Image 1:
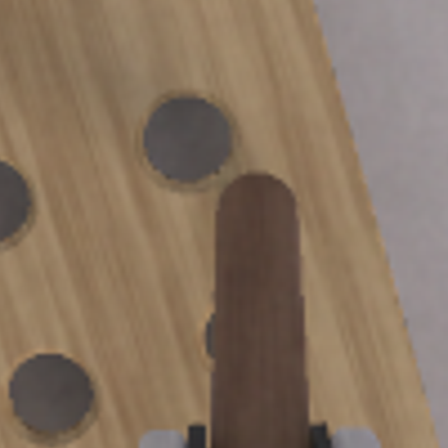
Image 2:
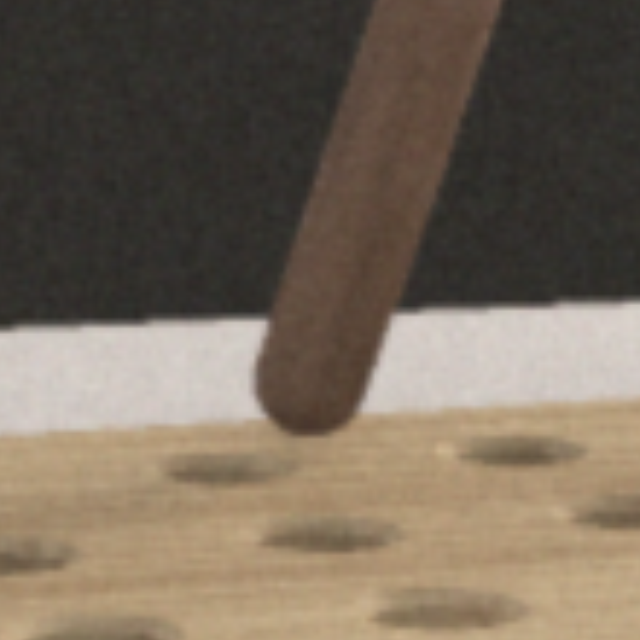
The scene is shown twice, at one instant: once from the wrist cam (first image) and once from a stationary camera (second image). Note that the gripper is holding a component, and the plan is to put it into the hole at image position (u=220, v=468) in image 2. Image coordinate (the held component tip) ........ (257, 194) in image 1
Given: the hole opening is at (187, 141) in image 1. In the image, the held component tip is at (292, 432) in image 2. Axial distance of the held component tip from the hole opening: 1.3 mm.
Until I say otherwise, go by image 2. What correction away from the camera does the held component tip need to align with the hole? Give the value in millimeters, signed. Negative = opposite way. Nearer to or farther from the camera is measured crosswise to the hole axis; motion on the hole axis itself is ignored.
-8.4

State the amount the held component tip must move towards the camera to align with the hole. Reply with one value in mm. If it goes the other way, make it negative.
+8.4

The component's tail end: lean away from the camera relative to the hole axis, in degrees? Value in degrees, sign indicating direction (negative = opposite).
-1

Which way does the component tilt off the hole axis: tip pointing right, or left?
Left

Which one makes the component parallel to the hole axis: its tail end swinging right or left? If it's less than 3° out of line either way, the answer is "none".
Left

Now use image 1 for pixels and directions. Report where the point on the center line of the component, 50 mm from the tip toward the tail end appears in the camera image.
(260, 436)

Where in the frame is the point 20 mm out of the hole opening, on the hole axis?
(187, 166)

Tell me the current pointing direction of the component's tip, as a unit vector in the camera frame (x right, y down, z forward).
[0.05, -0.54, 0.84]

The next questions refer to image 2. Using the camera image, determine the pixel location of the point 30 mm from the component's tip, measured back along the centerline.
(406, 93)

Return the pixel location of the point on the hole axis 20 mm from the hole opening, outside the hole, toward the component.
(220, 224)

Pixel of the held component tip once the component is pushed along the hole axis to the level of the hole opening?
(292, 448)

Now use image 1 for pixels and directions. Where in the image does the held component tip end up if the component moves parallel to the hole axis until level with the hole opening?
(256, 192)

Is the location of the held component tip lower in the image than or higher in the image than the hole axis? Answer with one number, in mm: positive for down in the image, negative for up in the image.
+6.1

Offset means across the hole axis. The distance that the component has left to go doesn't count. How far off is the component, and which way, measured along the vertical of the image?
6.1 mm toward the bottom
